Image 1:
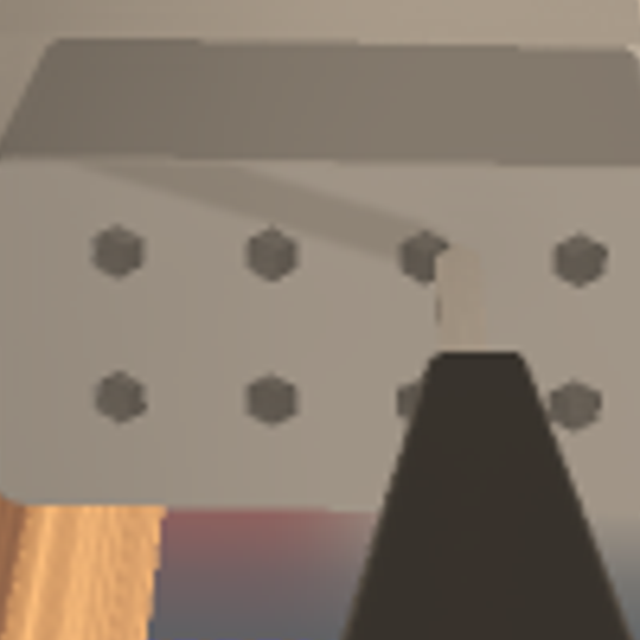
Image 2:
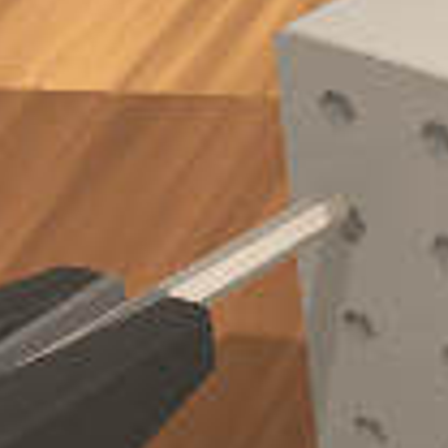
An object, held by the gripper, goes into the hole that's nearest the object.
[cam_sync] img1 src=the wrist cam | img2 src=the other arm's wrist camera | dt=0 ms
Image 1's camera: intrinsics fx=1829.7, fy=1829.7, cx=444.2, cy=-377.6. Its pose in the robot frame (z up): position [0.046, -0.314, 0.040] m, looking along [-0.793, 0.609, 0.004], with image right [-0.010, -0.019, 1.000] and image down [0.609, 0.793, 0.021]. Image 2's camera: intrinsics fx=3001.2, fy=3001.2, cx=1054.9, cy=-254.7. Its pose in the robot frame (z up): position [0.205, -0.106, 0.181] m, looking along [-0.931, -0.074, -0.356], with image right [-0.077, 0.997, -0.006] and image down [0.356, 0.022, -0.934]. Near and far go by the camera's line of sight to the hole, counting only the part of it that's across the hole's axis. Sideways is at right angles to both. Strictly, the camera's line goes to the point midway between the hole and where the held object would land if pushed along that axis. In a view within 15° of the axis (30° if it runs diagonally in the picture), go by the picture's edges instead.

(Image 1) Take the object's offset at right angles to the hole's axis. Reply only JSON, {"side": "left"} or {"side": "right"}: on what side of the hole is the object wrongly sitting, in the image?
{"side": "right"}
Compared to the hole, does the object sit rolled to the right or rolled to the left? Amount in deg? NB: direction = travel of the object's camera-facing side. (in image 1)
Hard to tell from this view: somewhere between 12° left and 19° right. A closer look or another angle would help.
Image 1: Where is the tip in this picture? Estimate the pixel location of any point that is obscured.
(457, 265)
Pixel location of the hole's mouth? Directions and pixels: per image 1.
(425, 258)
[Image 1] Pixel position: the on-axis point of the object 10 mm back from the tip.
(462, 344)
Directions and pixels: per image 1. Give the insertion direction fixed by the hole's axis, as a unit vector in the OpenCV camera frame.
[0.00, -0.20, 0.98]
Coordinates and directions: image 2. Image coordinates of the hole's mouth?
(348, 222)
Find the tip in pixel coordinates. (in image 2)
(335, 205)
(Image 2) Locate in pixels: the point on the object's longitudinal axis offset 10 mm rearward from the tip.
(258, 250)
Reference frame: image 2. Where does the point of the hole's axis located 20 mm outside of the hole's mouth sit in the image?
(190, 322)
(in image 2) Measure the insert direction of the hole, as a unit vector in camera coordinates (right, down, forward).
[0.51, -0.31, 0.80]
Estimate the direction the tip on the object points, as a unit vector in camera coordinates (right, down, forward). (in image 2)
[0.50, -0.28, 0.82]
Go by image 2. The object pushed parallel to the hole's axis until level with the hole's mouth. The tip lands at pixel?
(344, 199)
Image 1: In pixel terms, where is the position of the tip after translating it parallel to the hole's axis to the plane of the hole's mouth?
(457, 256)
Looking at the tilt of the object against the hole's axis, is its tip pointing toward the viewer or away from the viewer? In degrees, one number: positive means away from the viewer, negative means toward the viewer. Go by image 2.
1
